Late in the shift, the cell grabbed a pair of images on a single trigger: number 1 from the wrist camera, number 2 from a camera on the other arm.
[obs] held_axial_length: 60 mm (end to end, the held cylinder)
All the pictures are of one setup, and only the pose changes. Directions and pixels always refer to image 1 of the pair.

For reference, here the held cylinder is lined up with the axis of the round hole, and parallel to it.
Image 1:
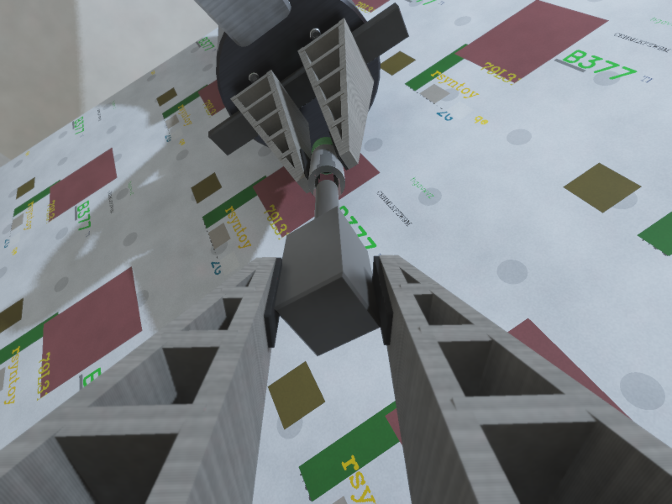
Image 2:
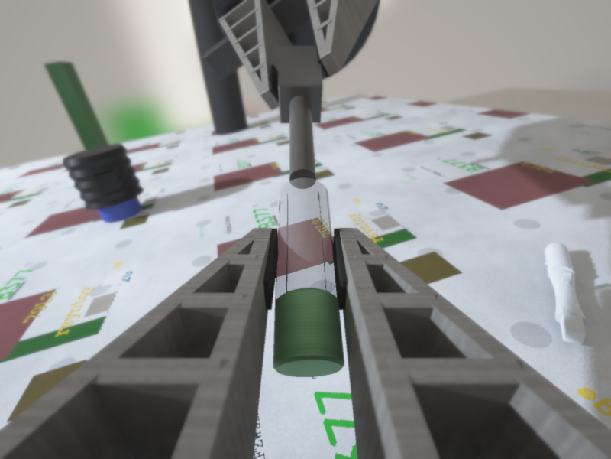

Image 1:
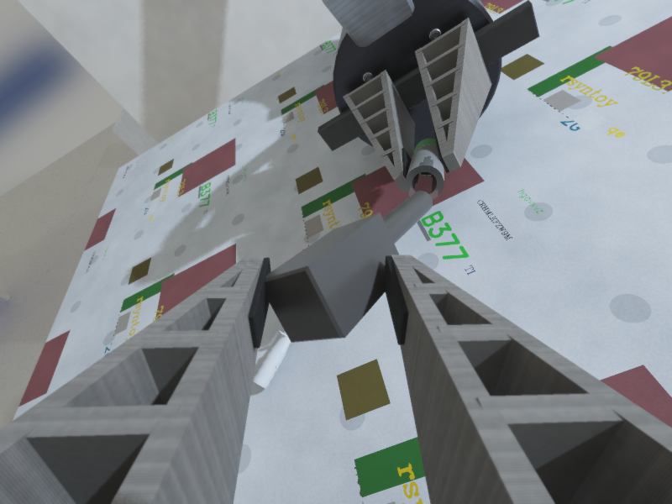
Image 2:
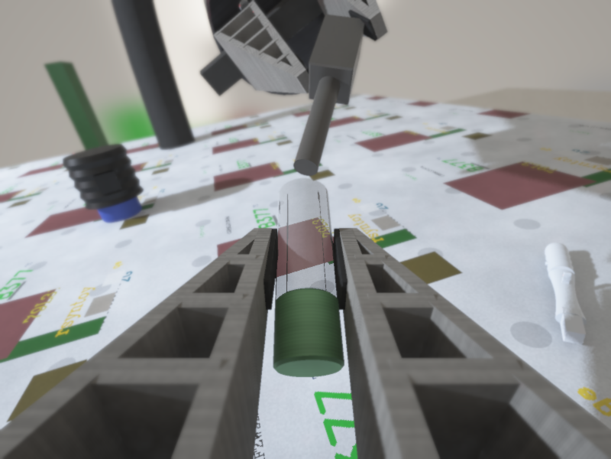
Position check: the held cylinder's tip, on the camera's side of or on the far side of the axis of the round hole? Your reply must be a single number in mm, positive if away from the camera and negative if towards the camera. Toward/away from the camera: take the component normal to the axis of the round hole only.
2
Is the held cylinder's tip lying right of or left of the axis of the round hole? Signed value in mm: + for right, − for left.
0
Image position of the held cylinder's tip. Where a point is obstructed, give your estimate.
(421, 202)
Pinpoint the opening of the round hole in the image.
(424, 183)

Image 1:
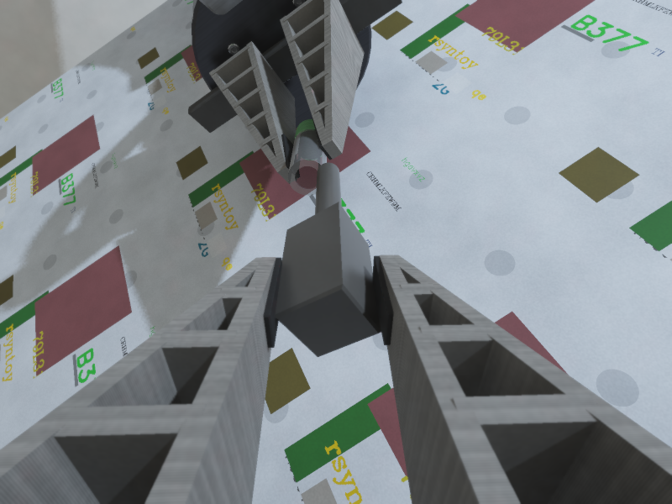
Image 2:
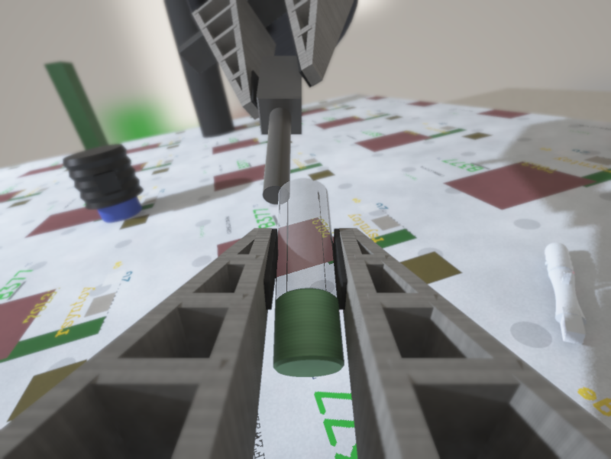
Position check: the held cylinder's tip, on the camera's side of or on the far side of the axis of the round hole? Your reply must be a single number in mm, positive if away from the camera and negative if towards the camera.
-3
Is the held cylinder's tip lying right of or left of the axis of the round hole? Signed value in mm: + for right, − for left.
6
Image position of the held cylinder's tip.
(328, 173)
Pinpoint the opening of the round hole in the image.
(307, 178)

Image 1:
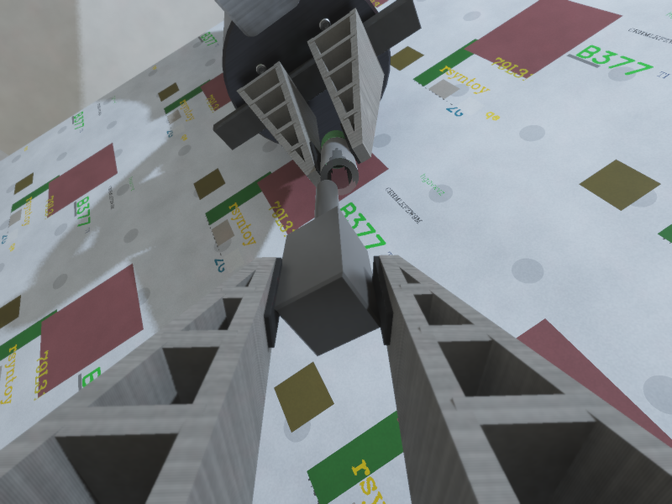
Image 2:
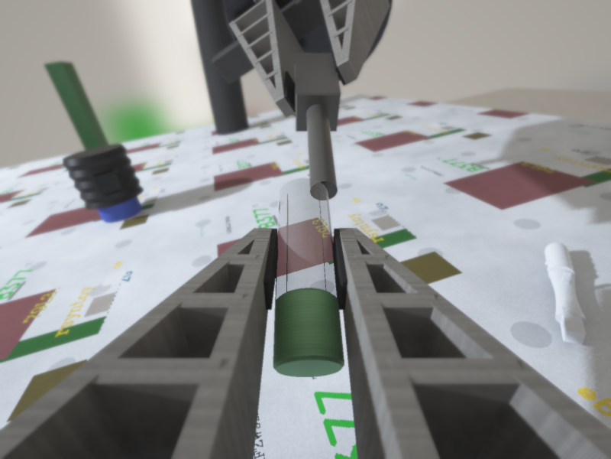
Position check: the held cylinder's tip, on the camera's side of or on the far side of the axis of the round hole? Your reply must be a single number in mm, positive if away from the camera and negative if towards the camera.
3
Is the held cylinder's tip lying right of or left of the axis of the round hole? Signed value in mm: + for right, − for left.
-4
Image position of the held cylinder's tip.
(326, 190)
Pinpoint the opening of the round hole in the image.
(339, 177)

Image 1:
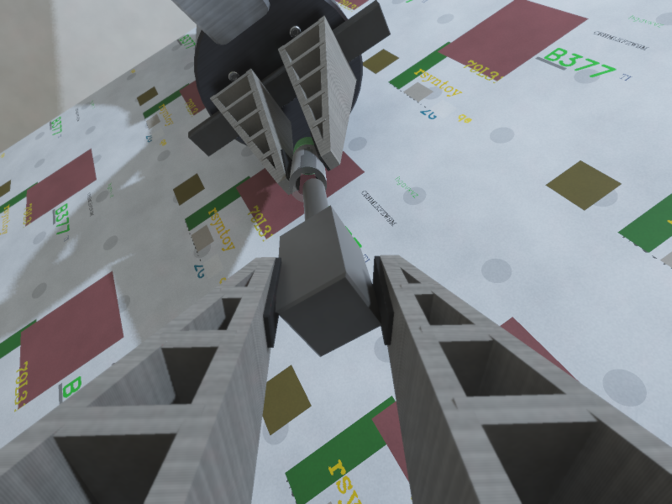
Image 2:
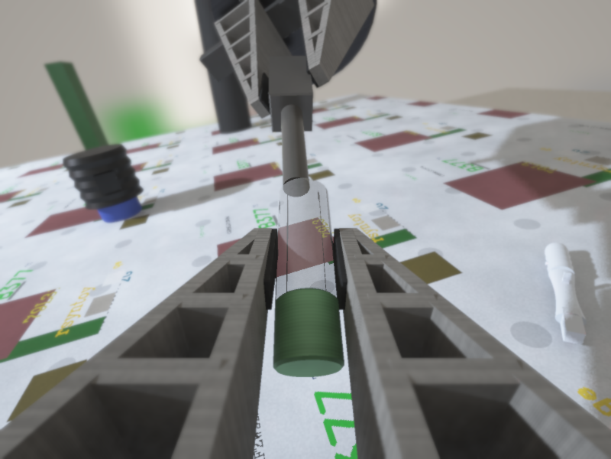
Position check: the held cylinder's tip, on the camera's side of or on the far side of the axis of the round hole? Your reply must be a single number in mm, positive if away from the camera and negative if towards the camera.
0
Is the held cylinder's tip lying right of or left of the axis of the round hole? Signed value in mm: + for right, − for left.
2
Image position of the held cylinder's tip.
(313, 188)
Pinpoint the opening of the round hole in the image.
(307, 185)
